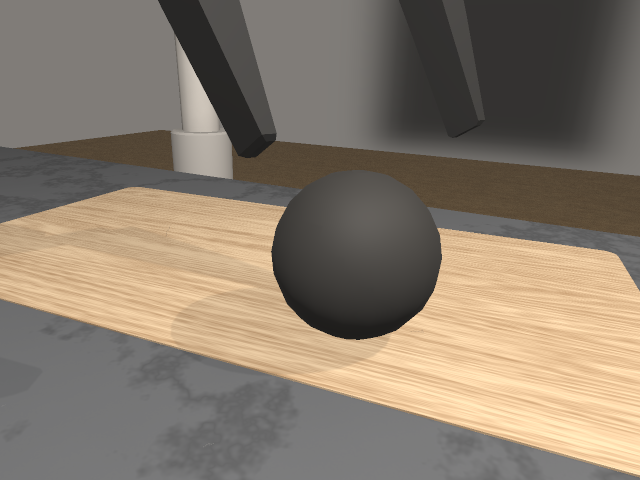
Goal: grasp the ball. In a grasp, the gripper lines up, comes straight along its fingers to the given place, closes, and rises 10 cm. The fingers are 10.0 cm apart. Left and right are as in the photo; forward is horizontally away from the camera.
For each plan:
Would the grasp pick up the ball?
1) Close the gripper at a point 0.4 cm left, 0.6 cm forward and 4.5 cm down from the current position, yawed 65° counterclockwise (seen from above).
Yes
